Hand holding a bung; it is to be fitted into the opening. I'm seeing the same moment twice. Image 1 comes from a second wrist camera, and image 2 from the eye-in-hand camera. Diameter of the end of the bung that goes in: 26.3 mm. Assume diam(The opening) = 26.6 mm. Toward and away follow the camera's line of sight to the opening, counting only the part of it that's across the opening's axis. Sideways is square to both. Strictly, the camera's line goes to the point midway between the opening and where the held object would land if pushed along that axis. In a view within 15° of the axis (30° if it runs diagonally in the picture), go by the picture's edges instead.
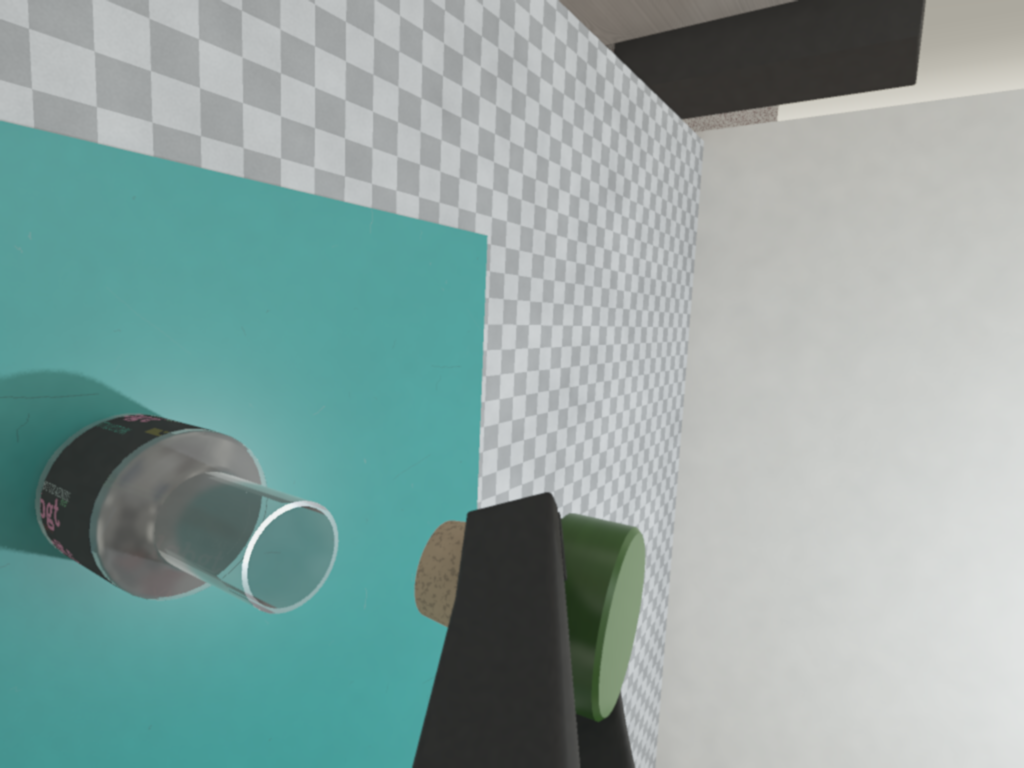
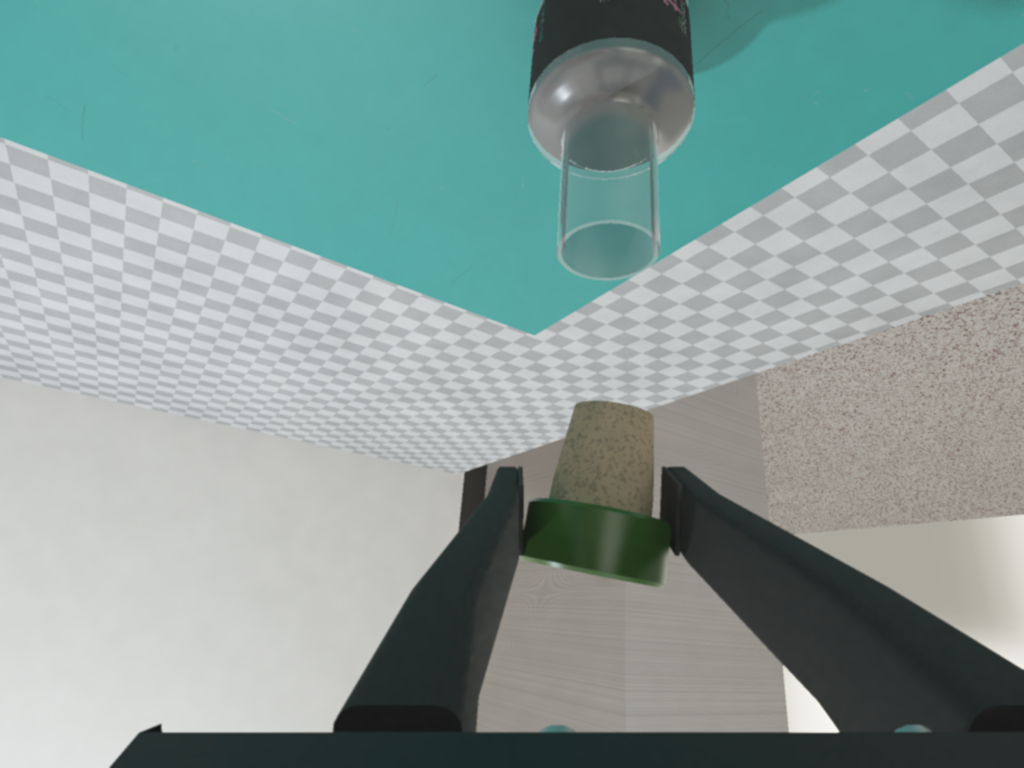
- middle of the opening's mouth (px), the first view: (293, 556)
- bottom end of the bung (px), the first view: (441, 567)
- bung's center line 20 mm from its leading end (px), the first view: (521, 591)
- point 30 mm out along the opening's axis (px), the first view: (374, 589)
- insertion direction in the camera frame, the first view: [-0.83, -0.10, 0.54]
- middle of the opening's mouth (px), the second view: (607, 252)
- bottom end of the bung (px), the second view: (613, 412)
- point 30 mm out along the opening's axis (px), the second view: (606, 346)
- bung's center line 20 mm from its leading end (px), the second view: (602, 485)
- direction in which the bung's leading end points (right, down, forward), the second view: [0.19, -0.95, 0.27]
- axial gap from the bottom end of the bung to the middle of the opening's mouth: 45.2 mm
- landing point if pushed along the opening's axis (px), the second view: (614, 270)
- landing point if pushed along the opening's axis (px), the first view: (312, 522)
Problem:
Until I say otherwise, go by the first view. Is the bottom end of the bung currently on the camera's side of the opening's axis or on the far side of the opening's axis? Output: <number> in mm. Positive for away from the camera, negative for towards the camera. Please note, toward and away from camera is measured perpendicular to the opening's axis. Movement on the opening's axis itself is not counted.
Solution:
0.6
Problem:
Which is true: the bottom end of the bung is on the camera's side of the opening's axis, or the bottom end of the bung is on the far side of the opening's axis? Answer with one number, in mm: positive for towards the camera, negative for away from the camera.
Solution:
-0.6
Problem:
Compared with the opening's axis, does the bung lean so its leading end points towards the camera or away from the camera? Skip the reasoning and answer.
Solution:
towards
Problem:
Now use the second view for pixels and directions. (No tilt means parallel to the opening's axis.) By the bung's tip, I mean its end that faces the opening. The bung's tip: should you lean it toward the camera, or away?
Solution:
away
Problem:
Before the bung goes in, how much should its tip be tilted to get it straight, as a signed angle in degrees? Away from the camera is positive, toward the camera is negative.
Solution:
+5°
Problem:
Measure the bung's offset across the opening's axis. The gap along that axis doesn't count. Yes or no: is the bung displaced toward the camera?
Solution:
No
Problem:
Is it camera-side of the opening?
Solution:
No.
